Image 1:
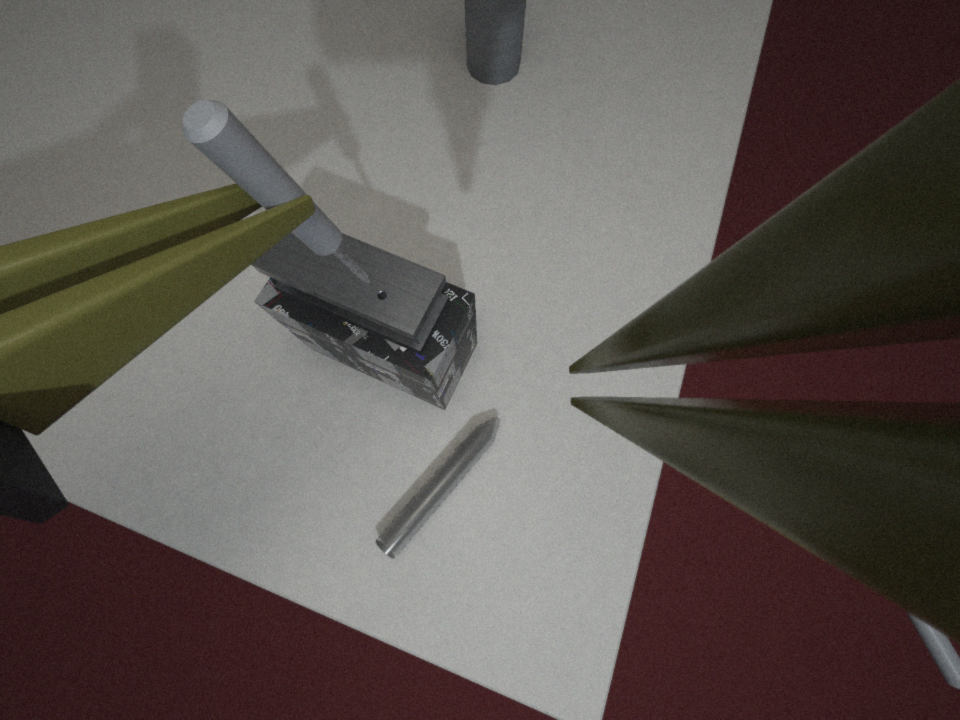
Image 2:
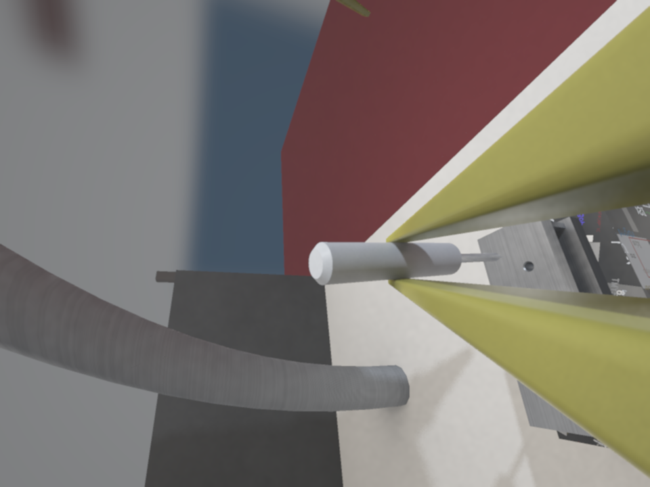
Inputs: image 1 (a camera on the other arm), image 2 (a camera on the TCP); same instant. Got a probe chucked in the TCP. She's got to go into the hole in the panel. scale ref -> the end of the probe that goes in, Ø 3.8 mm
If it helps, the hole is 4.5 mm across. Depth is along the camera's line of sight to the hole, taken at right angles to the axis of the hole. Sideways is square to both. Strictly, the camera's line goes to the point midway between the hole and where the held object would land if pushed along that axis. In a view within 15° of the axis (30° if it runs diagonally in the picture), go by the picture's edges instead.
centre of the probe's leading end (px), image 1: [369, 282]
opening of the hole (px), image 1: [382, 295]
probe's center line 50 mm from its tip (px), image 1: [307, 222]
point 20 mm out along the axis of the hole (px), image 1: [372, 276]
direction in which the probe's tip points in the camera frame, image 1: [0.18, 0.25, 0.95]
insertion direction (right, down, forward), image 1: [0.01, 0.30, 0.95]
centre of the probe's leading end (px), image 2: [501, 256]
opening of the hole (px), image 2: [528, 266]
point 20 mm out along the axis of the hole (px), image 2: [499, 264]
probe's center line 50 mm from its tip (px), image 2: [425, 259]
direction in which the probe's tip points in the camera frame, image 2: [0.87, 0.00, 0.50]
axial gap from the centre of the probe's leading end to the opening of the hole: 2.32 cm
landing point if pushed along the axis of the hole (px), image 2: [536, 259]
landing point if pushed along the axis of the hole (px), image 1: [381, 304]
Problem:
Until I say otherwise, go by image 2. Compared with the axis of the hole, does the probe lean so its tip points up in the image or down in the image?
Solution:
up
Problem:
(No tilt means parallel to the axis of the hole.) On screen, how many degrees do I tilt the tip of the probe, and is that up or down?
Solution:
4.4°, down
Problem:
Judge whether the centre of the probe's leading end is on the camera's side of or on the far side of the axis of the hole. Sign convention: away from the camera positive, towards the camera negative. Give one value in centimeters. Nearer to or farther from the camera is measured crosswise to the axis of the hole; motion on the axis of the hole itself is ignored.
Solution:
-0.34
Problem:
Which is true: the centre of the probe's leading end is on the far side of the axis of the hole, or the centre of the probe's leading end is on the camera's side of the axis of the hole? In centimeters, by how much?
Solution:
camera's side, 0.34 cm
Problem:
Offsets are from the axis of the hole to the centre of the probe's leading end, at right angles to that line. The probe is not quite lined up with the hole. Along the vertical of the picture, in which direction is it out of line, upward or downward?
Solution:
Upward
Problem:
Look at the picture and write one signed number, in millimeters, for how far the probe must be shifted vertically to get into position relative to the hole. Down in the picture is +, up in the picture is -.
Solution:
+3.5 mm
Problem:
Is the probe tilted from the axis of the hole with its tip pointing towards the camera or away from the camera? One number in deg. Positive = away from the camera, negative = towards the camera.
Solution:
9.2
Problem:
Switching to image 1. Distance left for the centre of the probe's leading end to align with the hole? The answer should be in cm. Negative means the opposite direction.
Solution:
-0.25
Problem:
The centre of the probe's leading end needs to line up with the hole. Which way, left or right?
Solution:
right
